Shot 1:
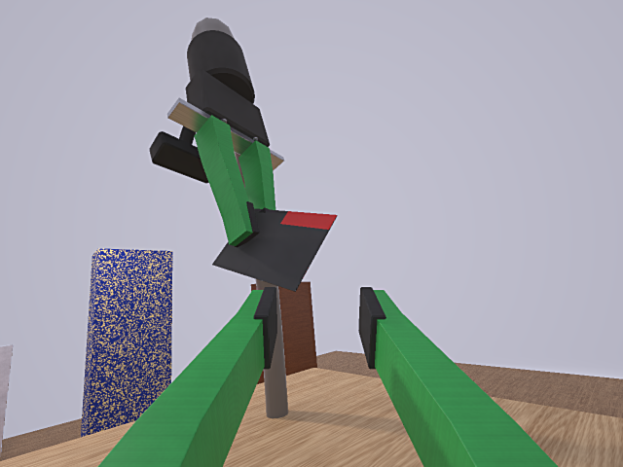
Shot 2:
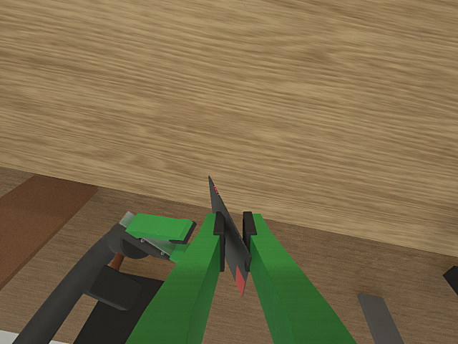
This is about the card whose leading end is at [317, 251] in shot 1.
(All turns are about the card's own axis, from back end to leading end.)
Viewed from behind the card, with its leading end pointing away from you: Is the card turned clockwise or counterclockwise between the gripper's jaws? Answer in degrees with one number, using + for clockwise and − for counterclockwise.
-25
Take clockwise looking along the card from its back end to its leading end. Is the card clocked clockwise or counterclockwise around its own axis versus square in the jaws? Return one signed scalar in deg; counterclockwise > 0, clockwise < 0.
25
